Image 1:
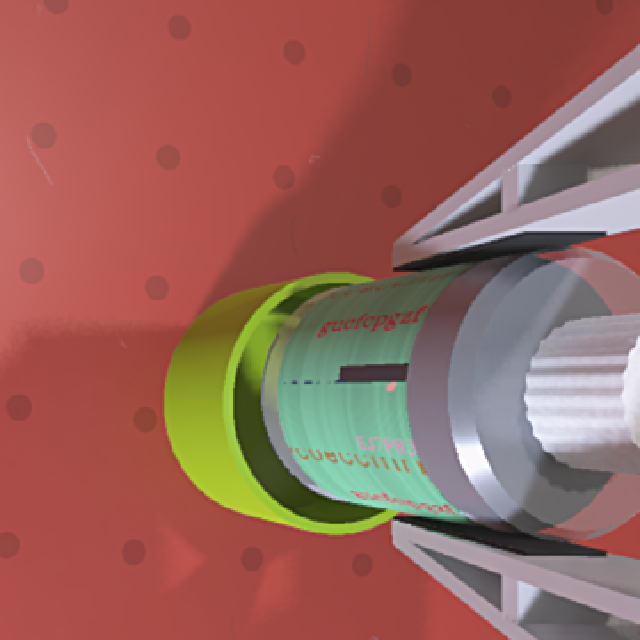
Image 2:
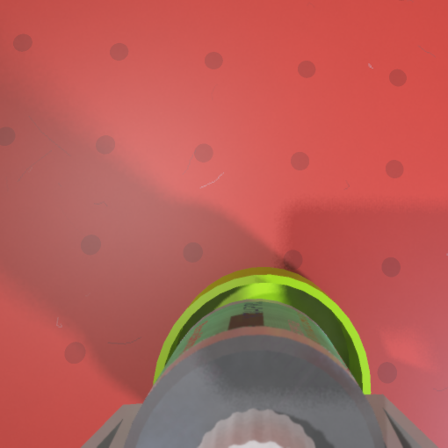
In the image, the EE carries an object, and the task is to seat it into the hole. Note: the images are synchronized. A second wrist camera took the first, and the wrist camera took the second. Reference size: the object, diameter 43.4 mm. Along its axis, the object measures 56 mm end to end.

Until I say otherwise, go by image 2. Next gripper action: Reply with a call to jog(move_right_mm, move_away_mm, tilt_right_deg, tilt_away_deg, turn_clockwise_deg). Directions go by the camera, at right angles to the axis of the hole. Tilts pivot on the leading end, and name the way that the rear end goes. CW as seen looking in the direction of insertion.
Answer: jog(2.0, 0.1, 0, 0, 0)
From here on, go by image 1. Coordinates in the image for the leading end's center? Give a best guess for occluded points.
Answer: (349, 393)
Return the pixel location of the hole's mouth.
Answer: (340, 403)
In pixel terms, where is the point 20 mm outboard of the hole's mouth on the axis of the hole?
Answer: (425, 405)
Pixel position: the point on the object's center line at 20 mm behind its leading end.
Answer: (436, 393)
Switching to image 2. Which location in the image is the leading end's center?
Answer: (255, 390)
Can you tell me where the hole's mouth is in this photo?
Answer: (263, 387)
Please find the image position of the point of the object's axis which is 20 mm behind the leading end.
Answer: (255, 422)
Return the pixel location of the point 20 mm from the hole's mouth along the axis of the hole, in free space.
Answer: (265, 418)
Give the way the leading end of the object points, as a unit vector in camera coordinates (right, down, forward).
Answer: [-0.06, 0.18, 0.98]
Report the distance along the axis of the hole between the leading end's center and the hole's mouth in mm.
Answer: 2 mm
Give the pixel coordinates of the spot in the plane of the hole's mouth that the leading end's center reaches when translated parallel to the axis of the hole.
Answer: (255, 387)
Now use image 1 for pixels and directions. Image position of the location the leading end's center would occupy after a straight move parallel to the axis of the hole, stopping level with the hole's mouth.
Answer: (341, 393)
